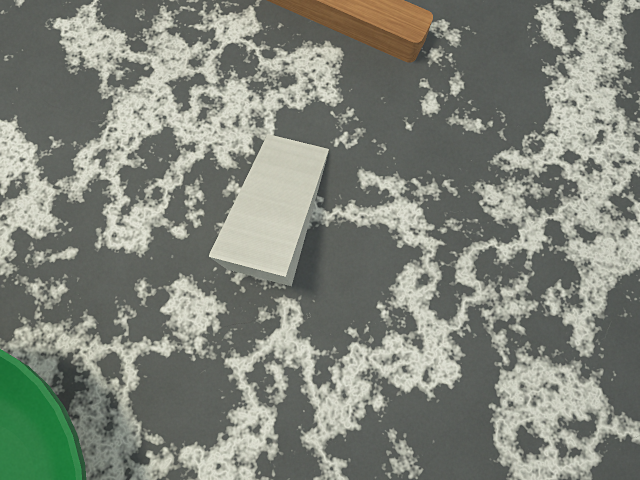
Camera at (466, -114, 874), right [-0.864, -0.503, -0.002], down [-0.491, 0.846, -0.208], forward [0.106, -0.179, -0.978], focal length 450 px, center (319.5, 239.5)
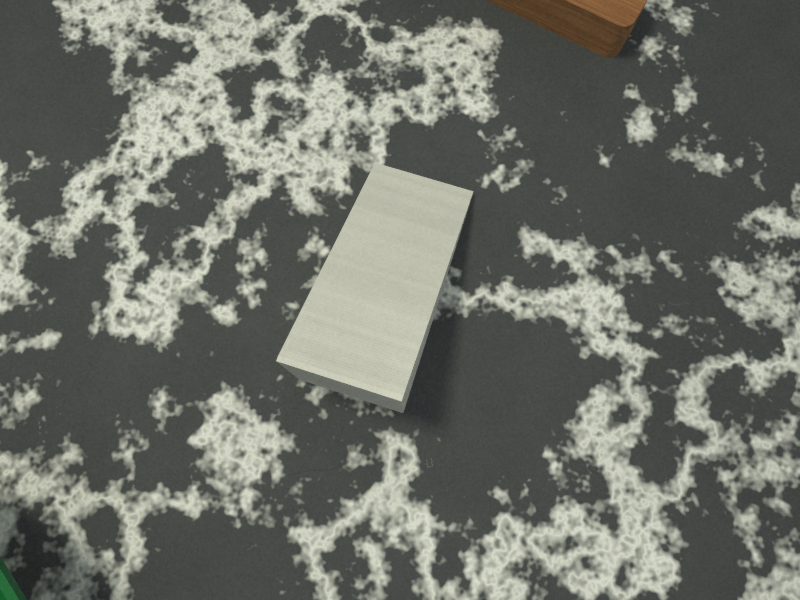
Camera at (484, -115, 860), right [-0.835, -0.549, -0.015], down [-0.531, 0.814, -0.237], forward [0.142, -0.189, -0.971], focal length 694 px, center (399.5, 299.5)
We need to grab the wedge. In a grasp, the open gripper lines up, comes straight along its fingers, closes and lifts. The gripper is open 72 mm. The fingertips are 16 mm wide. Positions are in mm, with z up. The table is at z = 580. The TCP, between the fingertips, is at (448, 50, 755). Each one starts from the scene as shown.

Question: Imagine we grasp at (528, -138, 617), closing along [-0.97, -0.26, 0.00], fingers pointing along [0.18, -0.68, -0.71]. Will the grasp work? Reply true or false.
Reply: true

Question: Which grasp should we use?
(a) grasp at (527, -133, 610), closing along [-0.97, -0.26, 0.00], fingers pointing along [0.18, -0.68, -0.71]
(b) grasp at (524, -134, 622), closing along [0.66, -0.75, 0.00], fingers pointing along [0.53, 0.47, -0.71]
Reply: (a)

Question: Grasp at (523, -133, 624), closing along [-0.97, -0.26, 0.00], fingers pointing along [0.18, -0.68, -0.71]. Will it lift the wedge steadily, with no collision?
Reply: Yes.
